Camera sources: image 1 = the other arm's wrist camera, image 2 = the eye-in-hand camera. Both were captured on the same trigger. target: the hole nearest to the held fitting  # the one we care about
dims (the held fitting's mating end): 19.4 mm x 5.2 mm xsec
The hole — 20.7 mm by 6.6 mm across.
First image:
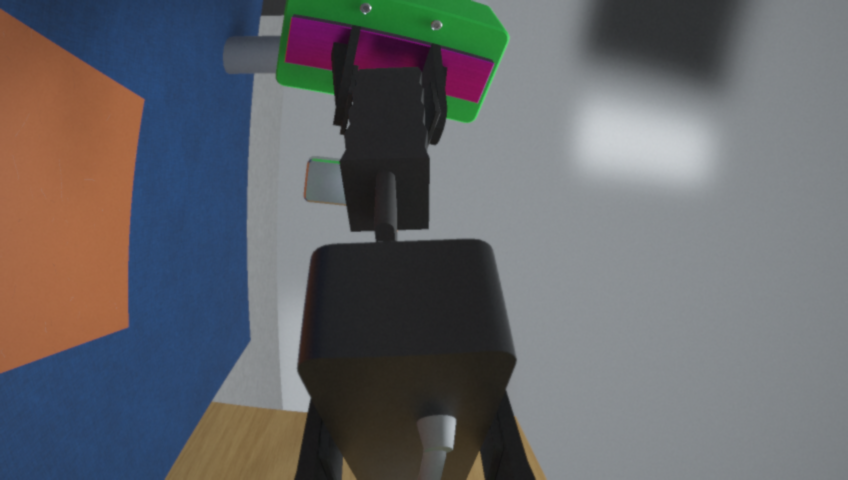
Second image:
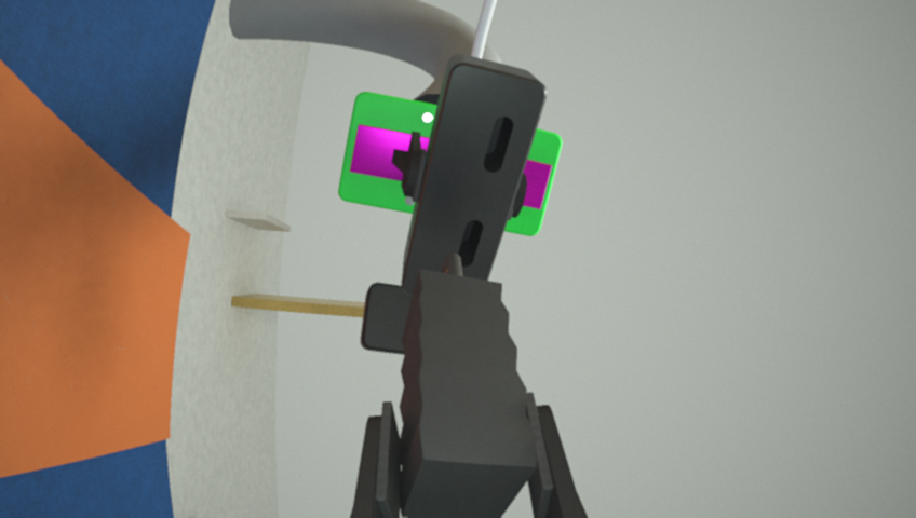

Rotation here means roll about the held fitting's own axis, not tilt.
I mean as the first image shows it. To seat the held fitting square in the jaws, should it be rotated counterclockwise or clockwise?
clockwise
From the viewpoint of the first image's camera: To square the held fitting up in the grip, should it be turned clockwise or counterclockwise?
clockwise
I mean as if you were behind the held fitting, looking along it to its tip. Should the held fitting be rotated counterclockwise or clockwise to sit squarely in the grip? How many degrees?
counterclockwise, 16.6°
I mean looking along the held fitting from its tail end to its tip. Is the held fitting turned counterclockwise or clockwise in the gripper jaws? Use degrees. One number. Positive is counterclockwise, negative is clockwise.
-16.6
